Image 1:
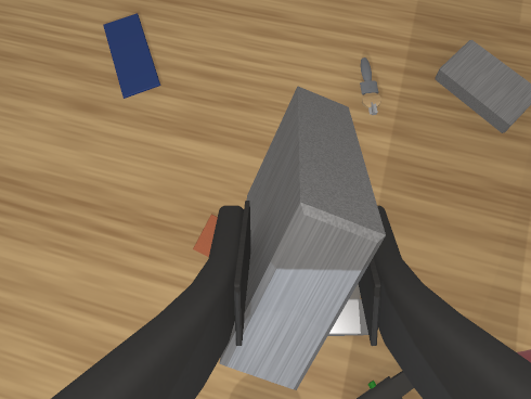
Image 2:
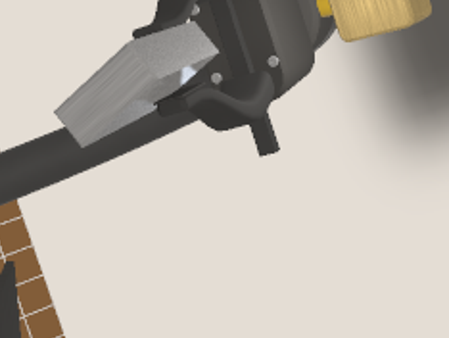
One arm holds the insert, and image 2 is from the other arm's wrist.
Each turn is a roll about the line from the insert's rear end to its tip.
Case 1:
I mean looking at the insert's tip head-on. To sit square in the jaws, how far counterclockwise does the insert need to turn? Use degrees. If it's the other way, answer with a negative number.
-23
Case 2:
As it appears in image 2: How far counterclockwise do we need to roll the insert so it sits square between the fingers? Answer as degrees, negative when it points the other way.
-23
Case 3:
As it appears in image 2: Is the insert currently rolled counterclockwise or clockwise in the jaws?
counterclockwise
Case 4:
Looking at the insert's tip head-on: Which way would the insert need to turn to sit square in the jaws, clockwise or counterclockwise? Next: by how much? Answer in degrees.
clockwise, 23°
